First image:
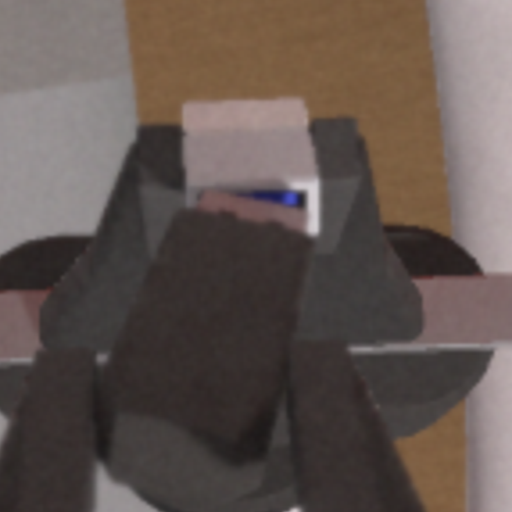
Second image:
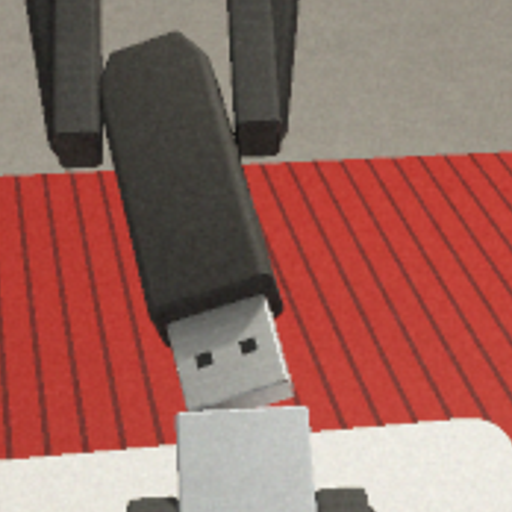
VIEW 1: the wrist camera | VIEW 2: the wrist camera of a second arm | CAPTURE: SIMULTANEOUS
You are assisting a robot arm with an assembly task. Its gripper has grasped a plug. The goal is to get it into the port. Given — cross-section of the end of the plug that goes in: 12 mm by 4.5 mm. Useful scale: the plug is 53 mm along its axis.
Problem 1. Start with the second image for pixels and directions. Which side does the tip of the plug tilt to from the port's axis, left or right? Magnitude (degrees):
10° right
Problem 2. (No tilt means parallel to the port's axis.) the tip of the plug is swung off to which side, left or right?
right
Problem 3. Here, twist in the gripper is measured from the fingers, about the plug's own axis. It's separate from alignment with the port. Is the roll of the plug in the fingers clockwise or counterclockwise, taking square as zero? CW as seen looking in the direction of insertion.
Clockwise
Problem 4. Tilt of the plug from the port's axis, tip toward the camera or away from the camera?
Toward
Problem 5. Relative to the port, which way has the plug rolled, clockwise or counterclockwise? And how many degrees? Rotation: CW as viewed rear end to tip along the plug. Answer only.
10° clockwise
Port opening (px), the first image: (253, 210)
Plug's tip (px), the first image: (254, 217)
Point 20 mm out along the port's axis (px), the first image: (262, 299)
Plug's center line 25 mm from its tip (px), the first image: (220, 315)
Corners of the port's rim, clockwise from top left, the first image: (197, 192), (308, 188), (308, 227), (198, 231)
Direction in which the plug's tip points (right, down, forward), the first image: [0.17, -0.34, 0.92]
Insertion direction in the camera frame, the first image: [-0.01, -0.42, 0.91]
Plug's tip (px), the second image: (241, 404)
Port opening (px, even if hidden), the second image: (242, 420)
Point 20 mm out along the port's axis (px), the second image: (233, 263)
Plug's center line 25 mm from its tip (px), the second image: (195, 227)
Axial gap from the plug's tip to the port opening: 1.9 mm
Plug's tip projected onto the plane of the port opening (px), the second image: (242, 419)
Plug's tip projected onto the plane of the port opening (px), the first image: (253, 210)
